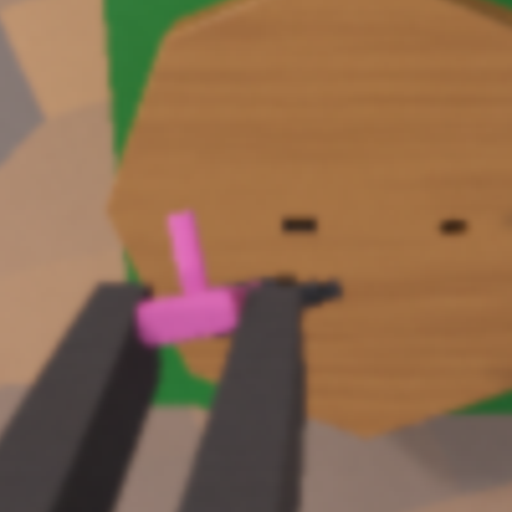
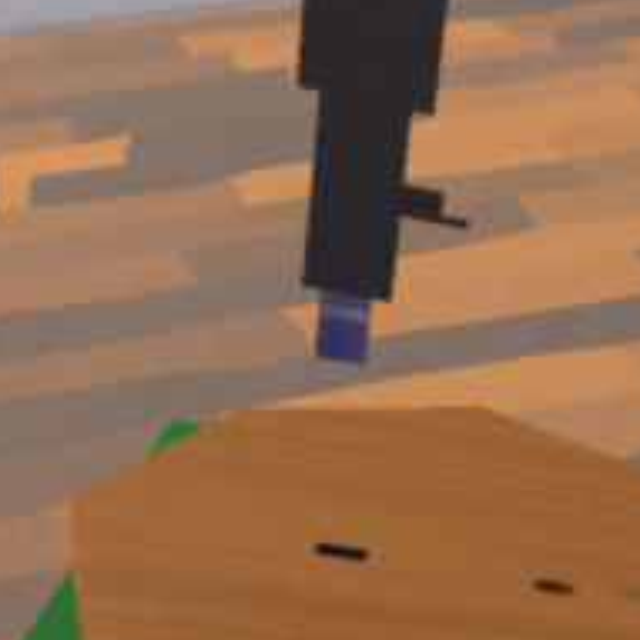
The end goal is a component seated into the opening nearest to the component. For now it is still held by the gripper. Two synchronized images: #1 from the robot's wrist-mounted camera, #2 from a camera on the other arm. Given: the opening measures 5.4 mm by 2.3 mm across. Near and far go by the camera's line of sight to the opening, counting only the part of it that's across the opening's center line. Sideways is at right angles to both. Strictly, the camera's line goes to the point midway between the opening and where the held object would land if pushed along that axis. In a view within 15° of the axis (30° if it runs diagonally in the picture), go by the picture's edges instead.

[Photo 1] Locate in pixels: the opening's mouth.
(299, 226)

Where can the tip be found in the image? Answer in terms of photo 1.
(277, 301)

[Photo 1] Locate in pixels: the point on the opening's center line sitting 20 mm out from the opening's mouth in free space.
(279, 282)

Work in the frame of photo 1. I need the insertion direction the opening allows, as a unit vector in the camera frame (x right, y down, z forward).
[0.00, -0.23, 0.97]

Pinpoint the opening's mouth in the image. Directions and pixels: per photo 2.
(341, 551)

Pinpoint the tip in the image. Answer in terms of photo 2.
(339, 361)

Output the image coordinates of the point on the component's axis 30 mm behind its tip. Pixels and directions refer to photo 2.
(371, 39)

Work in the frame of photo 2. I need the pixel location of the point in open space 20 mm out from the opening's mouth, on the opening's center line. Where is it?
(343, 380)

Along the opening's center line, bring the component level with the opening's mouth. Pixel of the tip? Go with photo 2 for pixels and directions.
(338, 559)

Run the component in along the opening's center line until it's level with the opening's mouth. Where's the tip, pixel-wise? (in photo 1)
(299, 235)

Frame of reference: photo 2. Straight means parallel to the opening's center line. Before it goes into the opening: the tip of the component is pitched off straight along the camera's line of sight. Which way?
Toward the lens

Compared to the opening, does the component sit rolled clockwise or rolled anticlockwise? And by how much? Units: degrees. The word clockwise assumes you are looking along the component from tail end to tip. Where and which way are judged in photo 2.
Hard to tell from this view: probably between 1 degree anticlockwise and 31 degrees anticlockwise. A closer look or another angle would help.

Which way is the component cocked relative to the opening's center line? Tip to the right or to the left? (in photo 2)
Left

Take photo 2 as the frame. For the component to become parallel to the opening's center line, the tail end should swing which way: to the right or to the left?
Left

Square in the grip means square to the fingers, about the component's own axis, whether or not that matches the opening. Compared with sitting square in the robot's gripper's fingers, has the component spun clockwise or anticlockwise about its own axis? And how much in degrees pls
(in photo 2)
Hard to tell from this view: somewhere between 1 degree clockwise and 29 degrees anticlockwise. I'd look again from closer, or from another side.

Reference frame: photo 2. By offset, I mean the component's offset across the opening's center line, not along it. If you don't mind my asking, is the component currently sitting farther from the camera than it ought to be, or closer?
closer

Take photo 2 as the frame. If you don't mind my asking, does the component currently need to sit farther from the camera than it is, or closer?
farther

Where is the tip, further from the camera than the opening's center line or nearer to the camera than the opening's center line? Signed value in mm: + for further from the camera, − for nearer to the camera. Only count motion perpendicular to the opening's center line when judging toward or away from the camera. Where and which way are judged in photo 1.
1.5

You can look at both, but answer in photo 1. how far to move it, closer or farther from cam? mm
closer, 1.5 mm
